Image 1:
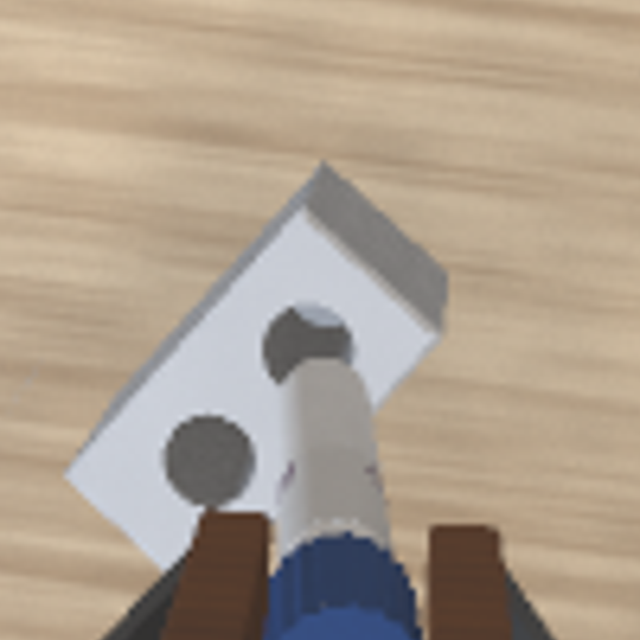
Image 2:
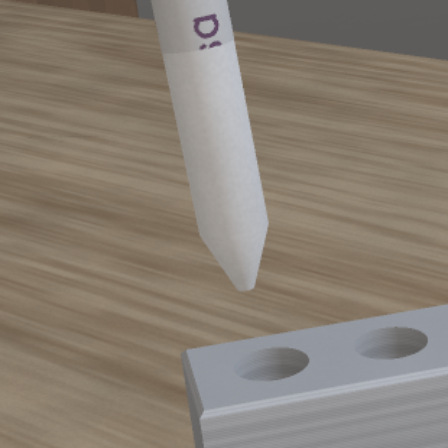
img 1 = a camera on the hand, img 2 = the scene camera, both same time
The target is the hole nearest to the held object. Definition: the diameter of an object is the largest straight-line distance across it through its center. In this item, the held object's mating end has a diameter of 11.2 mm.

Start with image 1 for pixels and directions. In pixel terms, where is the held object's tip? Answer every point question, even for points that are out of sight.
[321, 376]
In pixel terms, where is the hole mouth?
[308, 350]
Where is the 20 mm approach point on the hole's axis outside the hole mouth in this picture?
[293, 395]
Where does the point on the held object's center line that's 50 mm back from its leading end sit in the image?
[334, 538]
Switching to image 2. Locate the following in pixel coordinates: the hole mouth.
[271, 363]
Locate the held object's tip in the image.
[245, 288]
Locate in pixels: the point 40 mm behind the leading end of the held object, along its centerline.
[197, 42]
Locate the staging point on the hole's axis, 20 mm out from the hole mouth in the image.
[256, 251]
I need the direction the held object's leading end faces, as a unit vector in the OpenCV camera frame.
[0.16, 0.92, 0.37]
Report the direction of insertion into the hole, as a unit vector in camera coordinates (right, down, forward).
[0.09, 0.89, 0.45]
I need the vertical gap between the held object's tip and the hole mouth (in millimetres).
13 mm
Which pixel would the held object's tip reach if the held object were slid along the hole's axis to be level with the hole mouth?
[255, 361]
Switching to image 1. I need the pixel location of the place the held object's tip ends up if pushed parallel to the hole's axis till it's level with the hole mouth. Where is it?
[330, 347]
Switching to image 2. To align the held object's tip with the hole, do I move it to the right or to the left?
Right
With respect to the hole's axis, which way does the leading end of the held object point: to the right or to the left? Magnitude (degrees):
Right, 3°
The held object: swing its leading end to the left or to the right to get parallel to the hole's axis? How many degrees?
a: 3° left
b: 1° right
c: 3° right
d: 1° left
a
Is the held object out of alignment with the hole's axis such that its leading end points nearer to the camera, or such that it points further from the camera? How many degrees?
Nearer, 5°
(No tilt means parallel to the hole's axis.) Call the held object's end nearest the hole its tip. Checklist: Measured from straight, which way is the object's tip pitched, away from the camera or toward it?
The tip is pitched 5° toward the camera.
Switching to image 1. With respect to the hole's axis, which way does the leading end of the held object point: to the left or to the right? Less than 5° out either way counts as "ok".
Left
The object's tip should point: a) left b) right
b
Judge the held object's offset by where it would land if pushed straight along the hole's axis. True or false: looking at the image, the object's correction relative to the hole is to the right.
False
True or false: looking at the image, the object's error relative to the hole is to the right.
True
